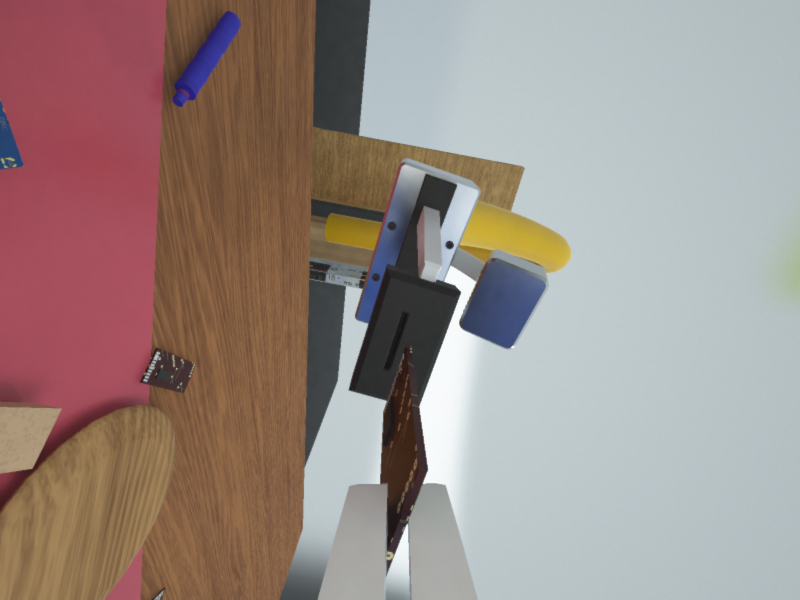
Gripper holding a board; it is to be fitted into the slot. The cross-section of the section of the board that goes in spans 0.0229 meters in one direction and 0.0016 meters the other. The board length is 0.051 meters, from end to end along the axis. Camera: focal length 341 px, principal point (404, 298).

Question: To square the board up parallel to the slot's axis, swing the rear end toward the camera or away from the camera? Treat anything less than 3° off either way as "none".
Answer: none

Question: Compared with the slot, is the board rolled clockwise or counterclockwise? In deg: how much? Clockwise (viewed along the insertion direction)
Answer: 0°

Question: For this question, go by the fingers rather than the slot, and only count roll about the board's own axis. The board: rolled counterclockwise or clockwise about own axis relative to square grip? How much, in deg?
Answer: 18° clockwise

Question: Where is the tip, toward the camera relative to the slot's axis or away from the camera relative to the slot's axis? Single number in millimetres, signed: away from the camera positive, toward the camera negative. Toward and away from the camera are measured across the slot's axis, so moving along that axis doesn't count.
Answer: 3.0

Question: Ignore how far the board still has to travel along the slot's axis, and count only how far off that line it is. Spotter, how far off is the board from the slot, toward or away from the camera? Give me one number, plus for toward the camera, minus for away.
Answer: -3.0 mm

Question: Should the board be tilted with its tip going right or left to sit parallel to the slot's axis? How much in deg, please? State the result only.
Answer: 0°
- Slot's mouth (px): (395, 342)
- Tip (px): (396, 379)
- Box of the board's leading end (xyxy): [383, 345, 411, 412]
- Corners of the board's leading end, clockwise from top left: (406, 345), (411, 346), (388, 412), (383, 411)
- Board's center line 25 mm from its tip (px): (398, 429)
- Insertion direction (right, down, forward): [-0.04, -0.23, 0.97]
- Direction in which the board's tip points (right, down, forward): [-0.03, -0.24, 0.97]
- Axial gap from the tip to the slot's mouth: 24.3 mm
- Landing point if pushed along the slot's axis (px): (395, 349)
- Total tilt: 0°
